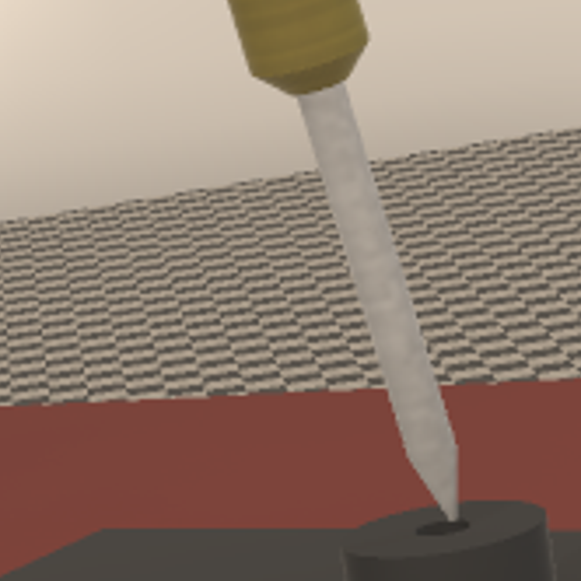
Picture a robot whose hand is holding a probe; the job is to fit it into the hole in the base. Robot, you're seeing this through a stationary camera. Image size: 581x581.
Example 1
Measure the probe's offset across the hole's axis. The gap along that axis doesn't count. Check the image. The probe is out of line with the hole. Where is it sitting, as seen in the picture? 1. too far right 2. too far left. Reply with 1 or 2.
1
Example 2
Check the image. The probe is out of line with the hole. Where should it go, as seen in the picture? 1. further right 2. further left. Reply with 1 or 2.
2
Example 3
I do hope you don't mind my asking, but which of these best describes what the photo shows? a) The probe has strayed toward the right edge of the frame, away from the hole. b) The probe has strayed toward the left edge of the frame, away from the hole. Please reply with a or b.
a
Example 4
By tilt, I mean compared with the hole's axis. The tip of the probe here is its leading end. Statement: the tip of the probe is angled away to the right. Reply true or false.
true
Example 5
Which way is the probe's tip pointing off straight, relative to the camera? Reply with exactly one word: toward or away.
away
